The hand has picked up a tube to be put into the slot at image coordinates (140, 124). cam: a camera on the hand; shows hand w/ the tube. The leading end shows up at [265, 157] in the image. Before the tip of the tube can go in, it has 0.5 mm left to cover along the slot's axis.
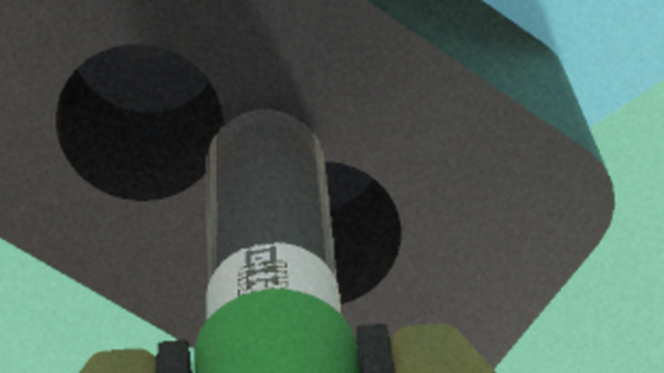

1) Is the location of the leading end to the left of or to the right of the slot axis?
right

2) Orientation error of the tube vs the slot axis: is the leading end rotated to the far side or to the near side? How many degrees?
5.5 degrees to the near side

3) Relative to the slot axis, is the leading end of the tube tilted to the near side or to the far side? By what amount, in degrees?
5.5 degrees to the near side

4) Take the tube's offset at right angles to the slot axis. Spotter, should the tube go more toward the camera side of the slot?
Yes

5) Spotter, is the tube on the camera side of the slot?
No

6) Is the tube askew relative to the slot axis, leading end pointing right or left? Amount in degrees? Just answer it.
0.2 degrees left

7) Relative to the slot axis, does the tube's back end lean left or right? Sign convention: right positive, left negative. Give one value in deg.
0.2
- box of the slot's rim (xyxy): [56, 44, 223, 200]
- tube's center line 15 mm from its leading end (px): [271, 268]
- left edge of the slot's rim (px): [55, 122]
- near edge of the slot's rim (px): [138, 44]
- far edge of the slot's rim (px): [141, 201]
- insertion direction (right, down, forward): [-0.07, -0.54, 0.84]
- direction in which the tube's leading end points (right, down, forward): [-0.07, -0.62, 0.78]
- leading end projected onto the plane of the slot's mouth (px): [265, 154]
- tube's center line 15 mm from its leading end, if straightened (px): [271, 249]
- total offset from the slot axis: 9 mm
